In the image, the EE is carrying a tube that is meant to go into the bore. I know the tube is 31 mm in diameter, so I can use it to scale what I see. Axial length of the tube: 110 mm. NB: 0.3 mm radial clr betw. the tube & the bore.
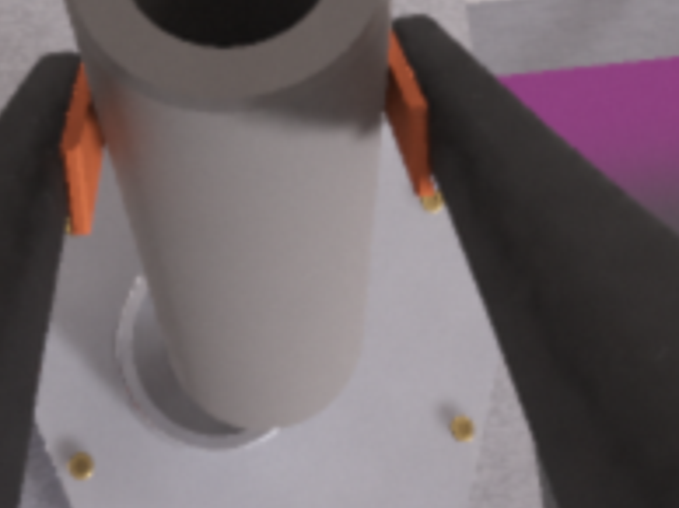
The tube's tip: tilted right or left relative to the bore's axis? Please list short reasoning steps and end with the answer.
Tip at [264, 323]
50 mm back along its center line: [252, 200]
If it were straight, that would be at [328, 284]
The difference has a component of 73.3 px left
At about 7.91 px/mm, that's 73.3 / 7.91 = 9.3 mm
Its back end leans asin(9.3 / 50) = 11° that way, so its tip points right
Final answer: right

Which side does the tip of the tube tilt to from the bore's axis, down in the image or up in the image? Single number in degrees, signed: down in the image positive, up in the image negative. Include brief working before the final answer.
Tip at [264, 323]
50 mm back along its center line: [252, 200]
If it were straight, that would be at [328, 284]
The difference has a component of 84.6 px up in the image
At about 8.37 px/mm, that's 84.6 / 8.37 = 10.1 mm
Its back end leans asin(10.1 / 50) = 12° that way, so its tip points down in the image
Final answer: +12

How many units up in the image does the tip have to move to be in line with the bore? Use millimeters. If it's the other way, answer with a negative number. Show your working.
Tip at [264, 323], bore at [218, 340]
Gap along the axis ≈ 41.6 mm
Pushed straight in, it lands at [228, 344]
Its miss has a component of 4.5 px down in the image
Scale that way ≈ 5.9 px/mm
Offset = 4.5 / 5.9 = 0.8 mm
Final answer: +0.8
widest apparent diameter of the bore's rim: 186 px
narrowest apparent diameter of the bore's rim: 171 px
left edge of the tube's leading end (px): [165, 327]
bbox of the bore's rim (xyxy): [132, 250, 303, 435]
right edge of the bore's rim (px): [303, 341]
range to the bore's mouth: 26.8 cm
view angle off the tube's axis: 17 deg
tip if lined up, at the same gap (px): [253, 317]
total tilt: 16 deg
